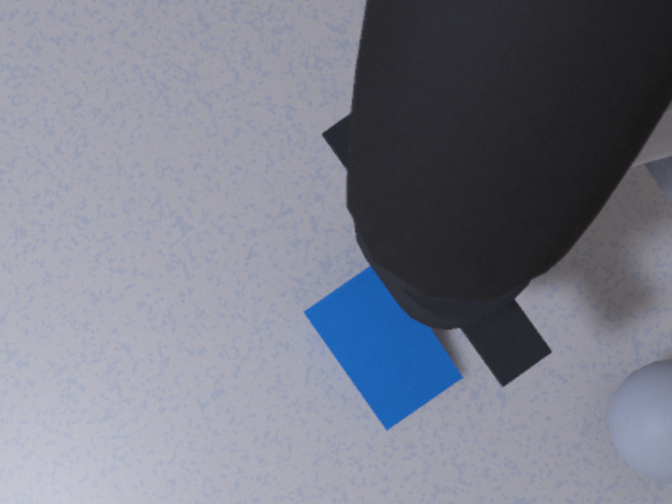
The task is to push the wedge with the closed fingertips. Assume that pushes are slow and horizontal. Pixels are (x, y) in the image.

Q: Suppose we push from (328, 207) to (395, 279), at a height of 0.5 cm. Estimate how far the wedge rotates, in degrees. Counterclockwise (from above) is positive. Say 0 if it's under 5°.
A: -31
